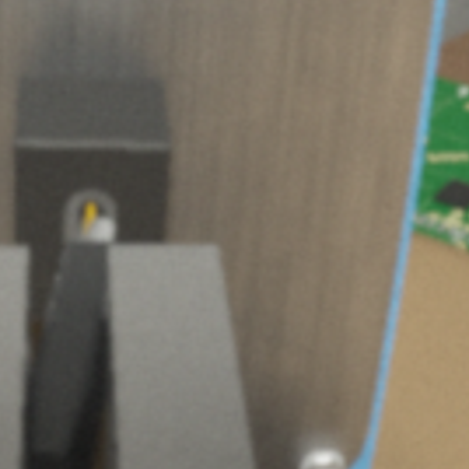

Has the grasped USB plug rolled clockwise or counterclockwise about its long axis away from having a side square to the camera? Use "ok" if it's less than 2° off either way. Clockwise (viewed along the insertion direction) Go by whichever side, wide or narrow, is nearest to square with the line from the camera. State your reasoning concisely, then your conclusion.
Across its tip, its midline runs from (88, 252) to (113, 254)
Square to the camera, that would run from (88, 250) to (113, 256)
So it's rolled about 11° counterclockwise
Answer: counterclockwise
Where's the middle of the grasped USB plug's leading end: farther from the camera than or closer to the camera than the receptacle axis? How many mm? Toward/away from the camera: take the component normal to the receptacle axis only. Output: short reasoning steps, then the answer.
Tip at (101, 253), receptacle at (89, 236)
Gap along the axis ≈ 8.4 mm
Pushed straight in, it lands at (99, 211)
Its miss has a component of 25.1 px closer to the camera
Scale that way ≈ 8.39 px/mm
Offset = 25.1 / 8.39 = 3.0 mm
Answer: closer, 3.0 mm
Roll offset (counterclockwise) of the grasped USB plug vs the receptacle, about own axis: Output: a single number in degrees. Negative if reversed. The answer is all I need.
2
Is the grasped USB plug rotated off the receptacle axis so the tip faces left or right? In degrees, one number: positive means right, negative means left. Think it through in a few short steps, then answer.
Tip at (101, 253)
30 mm back along its center line: (58, 443)
If it were straight, that would be at (109, 445)
The difference has a component of 50.9 px left
At about 12.31 px/mm, that's 50.9 / 12.31 = 4.1 mm
Its tail end leans asin(4.1 / 30) = 8° that way, so its tip points right
Answer: 8
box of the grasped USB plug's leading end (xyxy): [88, 217, 114, 289]
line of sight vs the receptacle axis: 31°
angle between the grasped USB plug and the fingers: 8°
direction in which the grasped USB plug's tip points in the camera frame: [0.13, -0.51, 0.85]
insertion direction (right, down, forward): [-0.01, -0.52, 0.85]
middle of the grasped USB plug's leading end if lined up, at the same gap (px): (91, 279)
